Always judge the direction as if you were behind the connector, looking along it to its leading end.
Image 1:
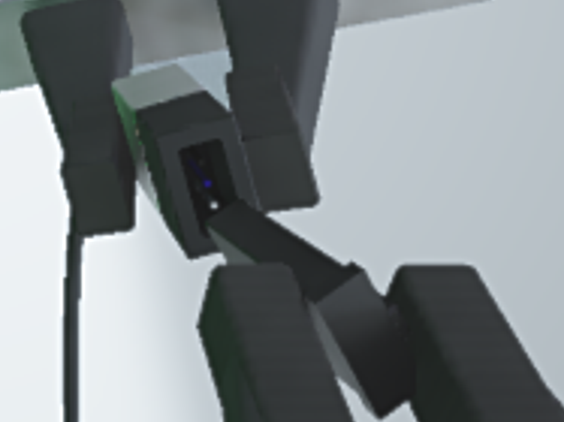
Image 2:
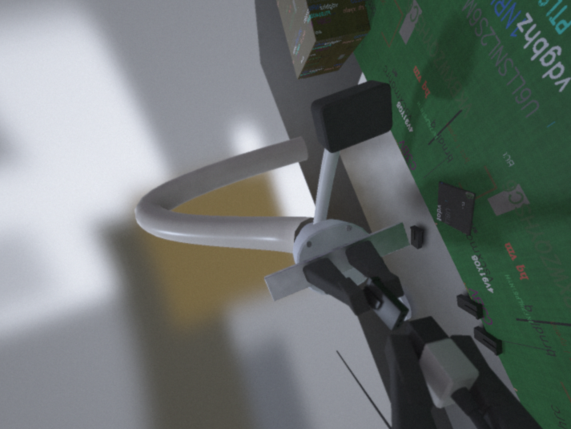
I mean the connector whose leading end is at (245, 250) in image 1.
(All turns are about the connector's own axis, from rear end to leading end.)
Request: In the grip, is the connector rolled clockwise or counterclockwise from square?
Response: counterclockwise

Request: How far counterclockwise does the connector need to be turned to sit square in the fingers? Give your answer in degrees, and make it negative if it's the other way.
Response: -30
